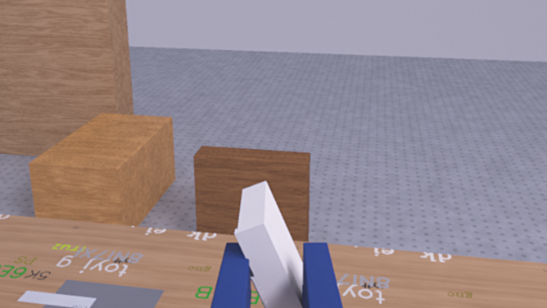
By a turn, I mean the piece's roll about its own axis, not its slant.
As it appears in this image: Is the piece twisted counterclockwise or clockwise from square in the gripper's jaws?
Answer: Counterclockwise
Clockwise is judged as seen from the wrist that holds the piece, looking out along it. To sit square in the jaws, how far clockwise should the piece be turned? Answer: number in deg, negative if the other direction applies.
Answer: 22
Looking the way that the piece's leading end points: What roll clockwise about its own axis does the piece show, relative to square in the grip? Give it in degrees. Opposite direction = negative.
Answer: -22
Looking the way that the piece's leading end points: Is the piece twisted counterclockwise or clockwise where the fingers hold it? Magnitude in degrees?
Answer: 22 deg counterclockwise
